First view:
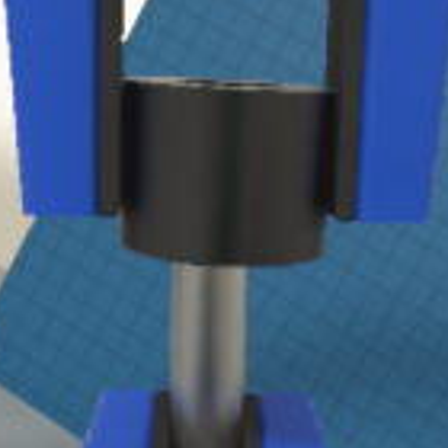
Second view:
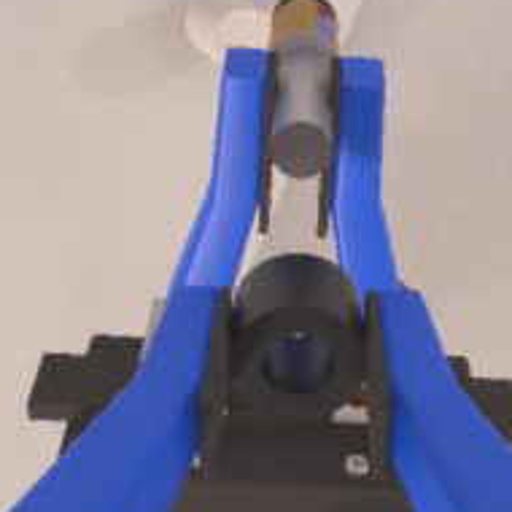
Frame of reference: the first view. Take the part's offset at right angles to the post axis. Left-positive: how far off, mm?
-1.2 mm

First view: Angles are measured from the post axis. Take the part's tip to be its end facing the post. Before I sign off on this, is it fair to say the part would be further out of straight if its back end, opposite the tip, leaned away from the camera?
No

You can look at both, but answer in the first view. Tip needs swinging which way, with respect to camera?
Toward the camera.

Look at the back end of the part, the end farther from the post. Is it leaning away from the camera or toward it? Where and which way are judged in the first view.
Toward it

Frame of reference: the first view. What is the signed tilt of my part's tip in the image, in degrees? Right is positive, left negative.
-2°

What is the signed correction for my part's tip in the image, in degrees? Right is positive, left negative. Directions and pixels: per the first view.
2°

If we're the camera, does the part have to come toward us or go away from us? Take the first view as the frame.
away from us
